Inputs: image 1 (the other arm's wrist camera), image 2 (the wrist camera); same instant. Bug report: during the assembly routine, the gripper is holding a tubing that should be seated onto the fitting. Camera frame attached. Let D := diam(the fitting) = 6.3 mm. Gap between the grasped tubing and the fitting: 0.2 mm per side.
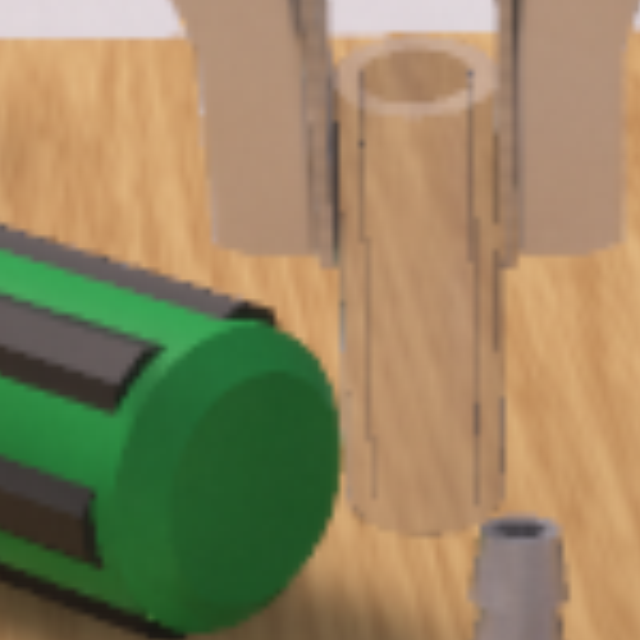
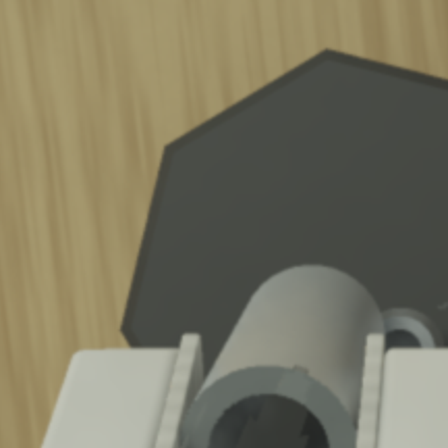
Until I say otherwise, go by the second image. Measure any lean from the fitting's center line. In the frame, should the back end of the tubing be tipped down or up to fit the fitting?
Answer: up

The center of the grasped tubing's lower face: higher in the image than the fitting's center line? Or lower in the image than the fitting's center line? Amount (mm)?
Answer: 1 mm higher

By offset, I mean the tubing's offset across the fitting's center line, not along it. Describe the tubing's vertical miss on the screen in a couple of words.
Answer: Too far up

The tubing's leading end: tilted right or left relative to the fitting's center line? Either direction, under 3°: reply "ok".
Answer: ok

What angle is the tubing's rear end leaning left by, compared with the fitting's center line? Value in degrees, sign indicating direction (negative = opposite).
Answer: 1

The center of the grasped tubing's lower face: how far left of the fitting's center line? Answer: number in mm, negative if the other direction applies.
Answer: 6

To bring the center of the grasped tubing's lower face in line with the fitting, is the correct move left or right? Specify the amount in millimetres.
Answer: 6 mm right

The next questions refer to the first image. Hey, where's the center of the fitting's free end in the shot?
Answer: (520, 529)

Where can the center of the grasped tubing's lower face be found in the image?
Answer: (425, 495)

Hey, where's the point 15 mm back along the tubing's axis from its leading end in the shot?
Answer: (420, 287)

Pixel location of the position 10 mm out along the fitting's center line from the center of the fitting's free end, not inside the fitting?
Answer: (522, 375)

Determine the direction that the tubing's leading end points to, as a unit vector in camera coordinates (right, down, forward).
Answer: [0.03, 0.82, 0.57]

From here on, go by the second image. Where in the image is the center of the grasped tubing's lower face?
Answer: (313, 335)

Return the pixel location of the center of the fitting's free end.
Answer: (399, 351)

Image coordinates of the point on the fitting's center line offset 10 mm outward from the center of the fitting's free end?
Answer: (396, 350)

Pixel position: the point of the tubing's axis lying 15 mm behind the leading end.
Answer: (293, 388)

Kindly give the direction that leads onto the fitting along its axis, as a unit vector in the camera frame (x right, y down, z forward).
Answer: [-0.02, -0.03, 1.00]

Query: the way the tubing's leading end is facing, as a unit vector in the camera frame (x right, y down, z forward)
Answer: [0.00, -0.26, 0.96]

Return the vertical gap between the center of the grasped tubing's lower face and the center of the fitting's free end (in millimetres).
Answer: 2

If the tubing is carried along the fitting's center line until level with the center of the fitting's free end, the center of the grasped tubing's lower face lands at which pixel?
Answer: (315, 335)

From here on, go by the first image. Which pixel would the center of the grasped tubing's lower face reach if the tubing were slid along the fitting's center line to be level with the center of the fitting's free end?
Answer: (425, 521)

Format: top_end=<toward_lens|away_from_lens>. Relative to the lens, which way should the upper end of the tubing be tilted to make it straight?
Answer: top_end=away_from_lens

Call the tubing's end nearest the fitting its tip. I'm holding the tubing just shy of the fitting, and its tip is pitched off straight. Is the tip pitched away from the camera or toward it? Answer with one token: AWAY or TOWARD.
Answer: AWAY

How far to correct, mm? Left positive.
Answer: -6 mm

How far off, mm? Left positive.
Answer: 6 mm

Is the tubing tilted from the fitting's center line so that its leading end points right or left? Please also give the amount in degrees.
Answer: 1° right
